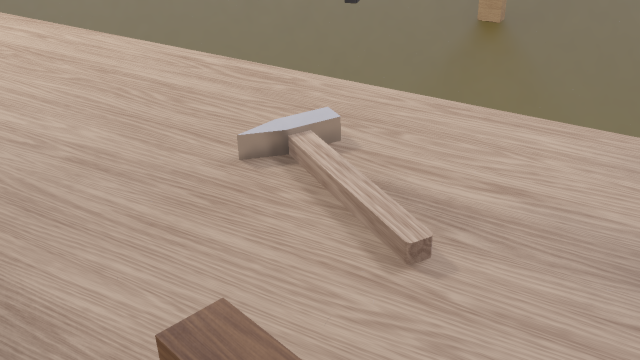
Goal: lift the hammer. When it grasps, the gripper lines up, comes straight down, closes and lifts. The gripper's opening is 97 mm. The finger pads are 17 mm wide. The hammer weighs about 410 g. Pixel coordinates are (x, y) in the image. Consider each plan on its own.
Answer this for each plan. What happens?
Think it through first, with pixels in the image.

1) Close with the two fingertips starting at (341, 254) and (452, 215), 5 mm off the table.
Way in: clear.
The fingers overlap it by 13 mm from their tips.
Width at the pads: 22 mm
Once gripped, the pads press on it head-on.
Weight: about 410 g
Center of mass: (302, 138), 161 mm horizontally from the middle of where it's gripped
That's more twist than the pads can resist.
Answer: It swings in the fingers, since they grip too far from its center of mass.

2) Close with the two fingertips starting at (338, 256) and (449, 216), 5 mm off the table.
Way in: clear.
The fingers overlap it by 13 mm from their tips.
Width at the pads: 22 mm
Once gripped, the pads press on it head-on.
Weight: about 410 g
Center of mass: (302, 138), 162 mm horizontally from the middle of where it's gripped
That's more twist than the pads can resist.
Answer: It swings in the fingers, since they grip too far from its center of mass.

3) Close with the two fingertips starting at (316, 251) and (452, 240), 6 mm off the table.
Way in: clear.
The fingers overlap it by 13 mm from their tips.
Width at the pads: 28 mm
Once gripped, the pads press on it about 15° from head-on.
Weight: about 410 g
Center of mass: (302, 138), 175 mm horizontally from the middle of where it's gripped
That's more twist than the pads can resist.
Answer: It swings in the fingers, since they grip too far from its center of mass.
